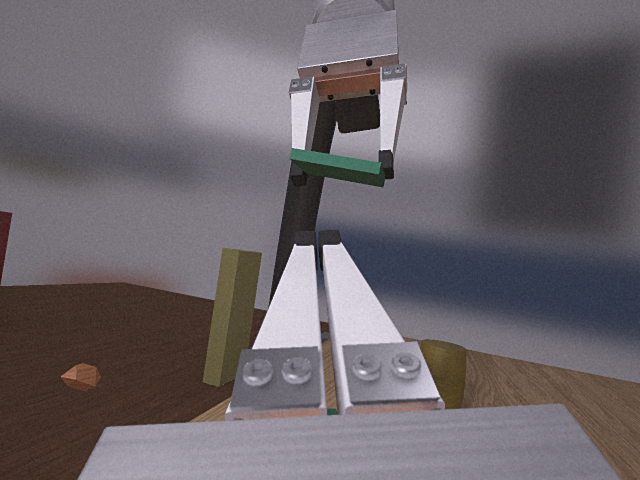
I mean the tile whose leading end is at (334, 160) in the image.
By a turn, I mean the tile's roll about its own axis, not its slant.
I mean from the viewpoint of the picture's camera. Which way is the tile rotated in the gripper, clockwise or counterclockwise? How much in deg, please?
clockwise, 15°
